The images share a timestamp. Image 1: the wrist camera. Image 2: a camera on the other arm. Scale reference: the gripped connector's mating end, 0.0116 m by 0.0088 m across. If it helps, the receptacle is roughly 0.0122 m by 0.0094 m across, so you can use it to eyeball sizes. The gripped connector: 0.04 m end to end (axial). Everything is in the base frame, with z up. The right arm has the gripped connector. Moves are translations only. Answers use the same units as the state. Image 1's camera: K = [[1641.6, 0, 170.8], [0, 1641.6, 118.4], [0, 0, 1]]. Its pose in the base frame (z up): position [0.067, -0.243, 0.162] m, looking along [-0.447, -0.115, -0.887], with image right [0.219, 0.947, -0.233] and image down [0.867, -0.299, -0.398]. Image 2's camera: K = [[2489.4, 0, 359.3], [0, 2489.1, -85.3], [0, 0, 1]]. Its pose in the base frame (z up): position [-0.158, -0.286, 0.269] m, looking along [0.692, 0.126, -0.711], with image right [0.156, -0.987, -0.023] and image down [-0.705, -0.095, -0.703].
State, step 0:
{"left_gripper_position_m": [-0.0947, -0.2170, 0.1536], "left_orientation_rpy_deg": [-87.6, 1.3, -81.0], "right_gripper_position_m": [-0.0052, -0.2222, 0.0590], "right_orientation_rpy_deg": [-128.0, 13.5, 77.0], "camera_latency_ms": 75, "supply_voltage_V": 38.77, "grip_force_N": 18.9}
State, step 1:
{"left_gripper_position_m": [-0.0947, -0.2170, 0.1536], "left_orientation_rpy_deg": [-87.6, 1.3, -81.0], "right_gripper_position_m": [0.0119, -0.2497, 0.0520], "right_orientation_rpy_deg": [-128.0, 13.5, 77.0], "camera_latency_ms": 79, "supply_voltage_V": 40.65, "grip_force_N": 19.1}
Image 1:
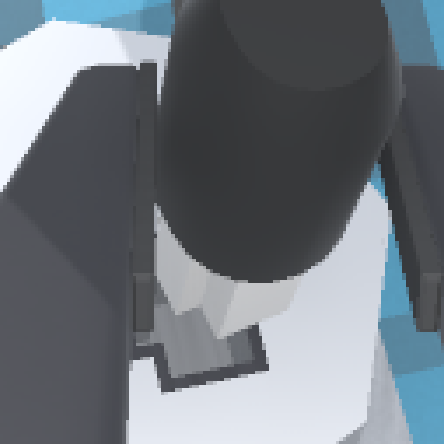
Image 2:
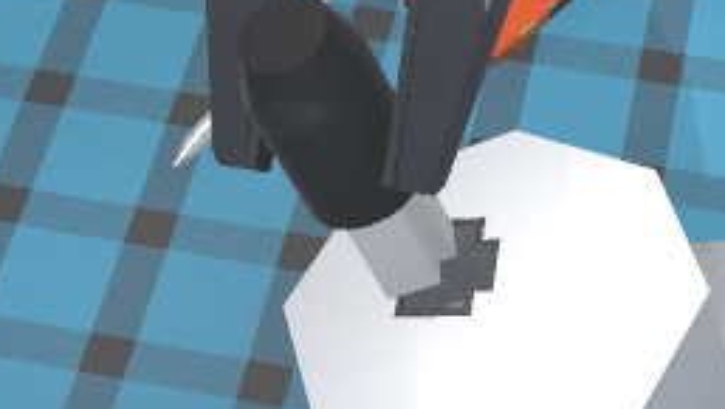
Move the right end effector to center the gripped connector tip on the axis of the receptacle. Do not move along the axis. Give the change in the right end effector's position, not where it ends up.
[0.0012, -0.0023, 0.0006]
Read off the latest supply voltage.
40.65 V
